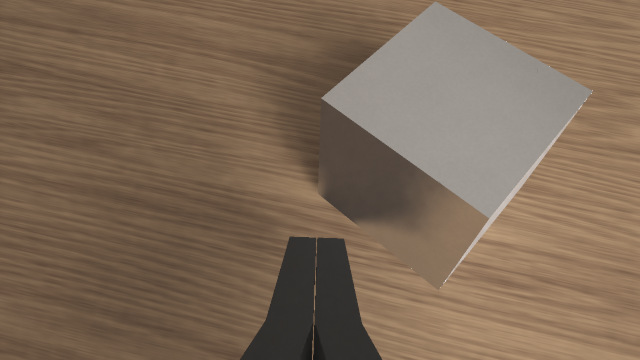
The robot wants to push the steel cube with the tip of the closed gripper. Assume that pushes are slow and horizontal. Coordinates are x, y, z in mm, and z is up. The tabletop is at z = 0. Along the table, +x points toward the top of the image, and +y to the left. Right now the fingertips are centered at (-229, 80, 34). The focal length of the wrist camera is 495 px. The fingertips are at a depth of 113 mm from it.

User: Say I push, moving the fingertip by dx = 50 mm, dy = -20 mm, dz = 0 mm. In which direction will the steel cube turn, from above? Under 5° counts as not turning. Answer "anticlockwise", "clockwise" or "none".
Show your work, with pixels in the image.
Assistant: The push goes from (315, 267) to (389, 98).
In the image, it goes mostly up.
The center of mass is at (436, 149). Projected to the push's height, it's at (445, 128).
The push's line passes left of the center of mass.
Pushing up, left of the center of mass, turns it clockwise.
Answer: clockwise

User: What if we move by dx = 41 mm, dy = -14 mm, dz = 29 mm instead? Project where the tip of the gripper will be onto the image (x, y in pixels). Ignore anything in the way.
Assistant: (383, 45)

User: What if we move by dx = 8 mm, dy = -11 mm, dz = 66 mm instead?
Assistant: (412, 7)
